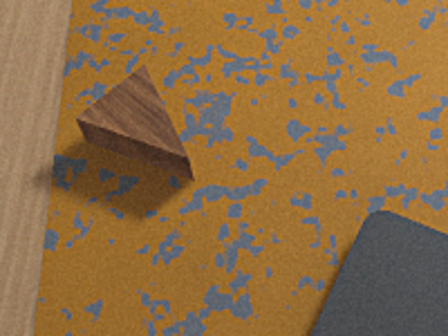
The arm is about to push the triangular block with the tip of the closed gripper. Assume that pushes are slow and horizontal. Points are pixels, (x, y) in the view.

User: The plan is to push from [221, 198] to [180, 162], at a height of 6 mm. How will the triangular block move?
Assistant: It slides along with almost no turn.
